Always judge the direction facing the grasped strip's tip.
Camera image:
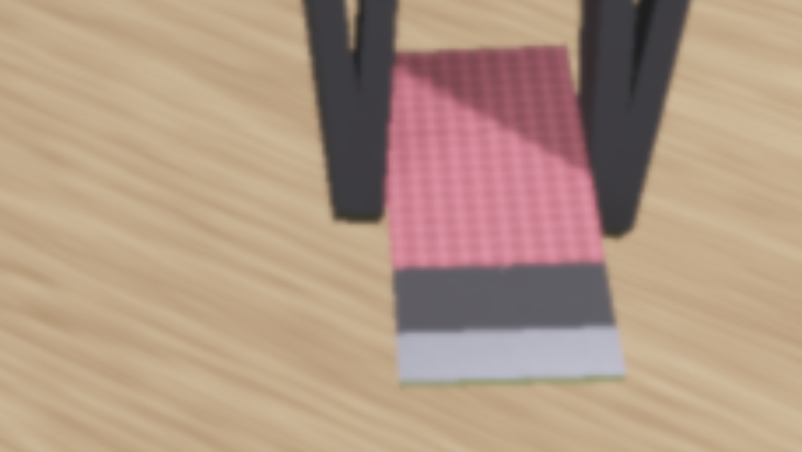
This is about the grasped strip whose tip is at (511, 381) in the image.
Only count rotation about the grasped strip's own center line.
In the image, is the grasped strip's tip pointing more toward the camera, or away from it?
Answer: toward

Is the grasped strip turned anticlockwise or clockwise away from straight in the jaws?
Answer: anticlockwise
